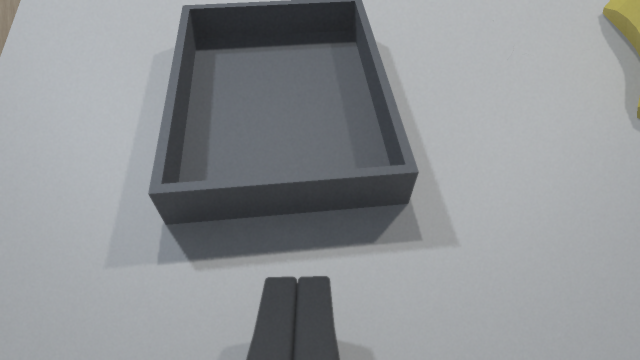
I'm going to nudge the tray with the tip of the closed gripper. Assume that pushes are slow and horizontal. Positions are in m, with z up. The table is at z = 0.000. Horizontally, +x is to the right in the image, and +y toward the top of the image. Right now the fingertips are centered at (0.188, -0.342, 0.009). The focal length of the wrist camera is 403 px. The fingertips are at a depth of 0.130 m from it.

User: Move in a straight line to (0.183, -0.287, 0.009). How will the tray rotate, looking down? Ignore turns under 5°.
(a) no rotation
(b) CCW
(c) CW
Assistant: a

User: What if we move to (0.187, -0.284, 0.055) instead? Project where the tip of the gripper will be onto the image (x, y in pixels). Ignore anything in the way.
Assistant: (294, 76)
